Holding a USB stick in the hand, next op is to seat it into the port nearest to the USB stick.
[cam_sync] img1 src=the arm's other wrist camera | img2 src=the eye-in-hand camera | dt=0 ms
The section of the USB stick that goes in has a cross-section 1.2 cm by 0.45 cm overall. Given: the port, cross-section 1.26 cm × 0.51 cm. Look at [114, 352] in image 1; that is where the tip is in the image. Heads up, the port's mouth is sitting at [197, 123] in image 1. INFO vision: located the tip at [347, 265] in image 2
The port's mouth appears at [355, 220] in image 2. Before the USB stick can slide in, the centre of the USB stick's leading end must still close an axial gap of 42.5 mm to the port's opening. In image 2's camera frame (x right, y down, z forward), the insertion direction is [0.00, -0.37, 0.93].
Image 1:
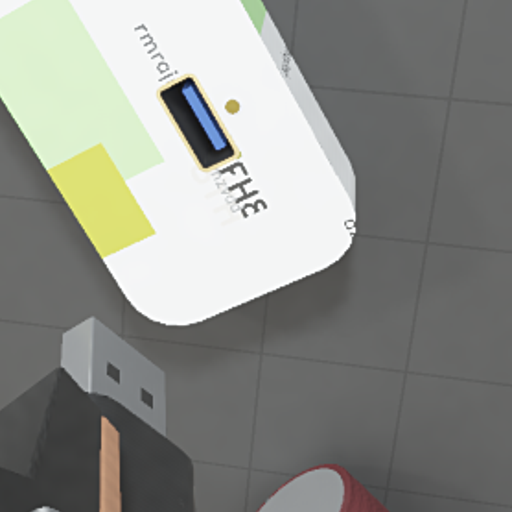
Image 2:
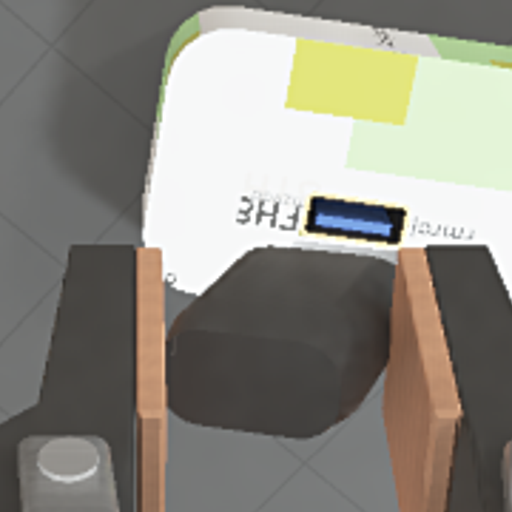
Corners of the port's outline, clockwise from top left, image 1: [158, 92], [191, 75], [236, 154], [203, 170]
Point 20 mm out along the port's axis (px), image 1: [178, 181]
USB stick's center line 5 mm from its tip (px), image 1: [113, 389]
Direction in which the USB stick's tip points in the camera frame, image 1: [0.03, -0.66, 0.75]
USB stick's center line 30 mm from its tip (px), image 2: [273, 354]
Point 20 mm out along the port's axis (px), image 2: [374, 275]
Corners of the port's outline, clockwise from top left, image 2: [310, 194], [407, 208], [399, 245], [303, 232]
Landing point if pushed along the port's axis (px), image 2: [311, 147]
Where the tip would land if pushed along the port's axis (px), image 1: [168, 194]
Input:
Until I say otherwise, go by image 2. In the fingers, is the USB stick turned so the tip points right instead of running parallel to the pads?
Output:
Yes
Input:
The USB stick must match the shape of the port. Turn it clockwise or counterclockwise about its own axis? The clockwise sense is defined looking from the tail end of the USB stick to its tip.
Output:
Clockwise
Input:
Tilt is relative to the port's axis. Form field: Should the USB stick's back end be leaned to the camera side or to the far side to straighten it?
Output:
The back end should be leaned 10° to the far side.
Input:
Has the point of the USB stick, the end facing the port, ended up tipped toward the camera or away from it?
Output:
Away from it
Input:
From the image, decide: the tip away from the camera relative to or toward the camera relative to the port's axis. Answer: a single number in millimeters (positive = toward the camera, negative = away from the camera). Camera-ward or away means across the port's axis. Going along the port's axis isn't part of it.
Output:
11.1
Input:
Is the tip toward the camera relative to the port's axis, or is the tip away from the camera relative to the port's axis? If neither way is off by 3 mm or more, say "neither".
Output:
Toward
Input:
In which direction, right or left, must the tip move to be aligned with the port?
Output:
Right
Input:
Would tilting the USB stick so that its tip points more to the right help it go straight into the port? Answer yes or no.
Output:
no
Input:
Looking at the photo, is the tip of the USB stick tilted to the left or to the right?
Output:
To the right.
